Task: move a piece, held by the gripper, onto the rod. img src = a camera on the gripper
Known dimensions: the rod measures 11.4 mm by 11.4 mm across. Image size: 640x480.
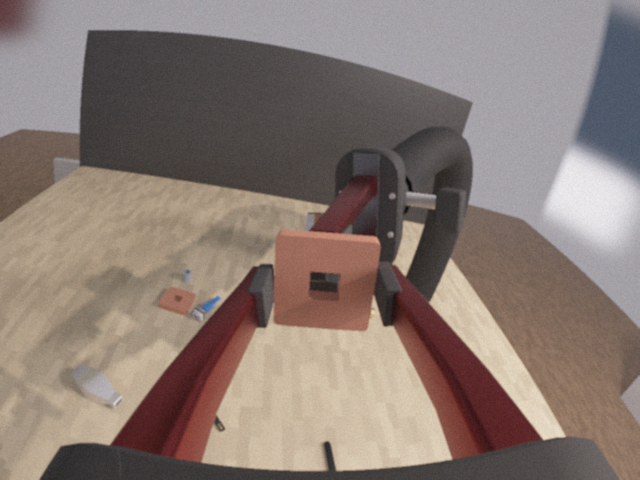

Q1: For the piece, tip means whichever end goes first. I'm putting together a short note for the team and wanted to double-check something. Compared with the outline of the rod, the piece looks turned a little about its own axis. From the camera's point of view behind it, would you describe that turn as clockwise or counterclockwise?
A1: Clockwise
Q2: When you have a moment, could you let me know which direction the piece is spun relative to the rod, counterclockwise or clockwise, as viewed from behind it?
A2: Clockwise
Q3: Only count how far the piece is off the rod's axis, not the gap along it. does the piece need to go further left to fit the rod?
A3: yes
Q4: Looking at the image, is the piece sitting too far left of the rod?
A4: No
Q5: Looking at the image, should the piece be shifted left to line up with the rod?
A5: Yes
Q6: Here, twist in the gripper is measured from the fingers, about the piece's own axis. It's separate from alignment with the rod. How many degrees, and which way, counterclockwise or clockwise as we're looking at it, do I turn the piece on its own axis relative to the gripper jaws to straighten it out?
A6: 5.1 degrees counterclockwise
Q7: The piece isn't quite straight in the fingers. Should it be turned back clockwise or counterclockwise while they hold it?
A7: It should be turned back counterclockwise, 5.1 degrees.
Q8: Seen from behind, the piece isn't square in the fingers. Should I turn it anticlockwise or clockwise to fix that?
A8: anticlockwise
